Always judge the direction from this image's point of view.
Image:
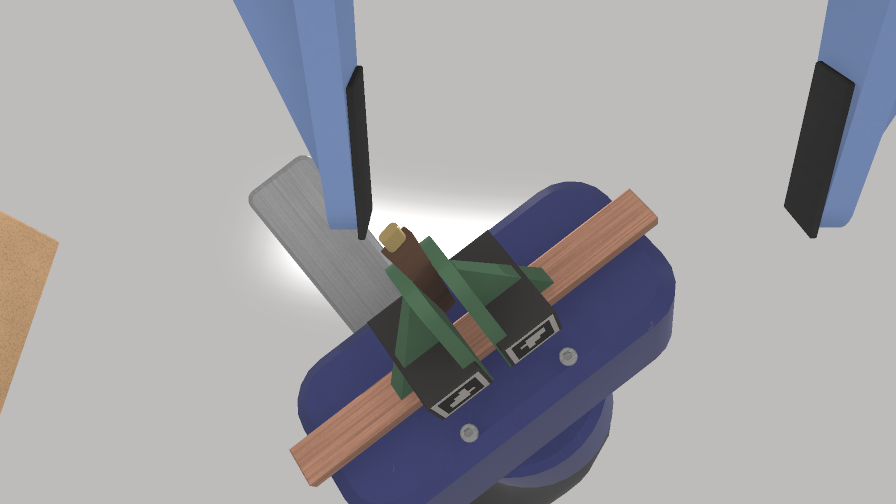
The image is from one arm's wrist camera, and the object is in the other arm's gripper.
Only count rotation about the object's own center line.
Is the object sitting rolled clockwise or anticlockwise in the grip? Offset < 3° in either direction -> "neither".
Anticlockwise

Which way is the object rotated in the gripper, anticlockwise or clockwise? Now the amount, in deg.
Anticlockwise, 12°
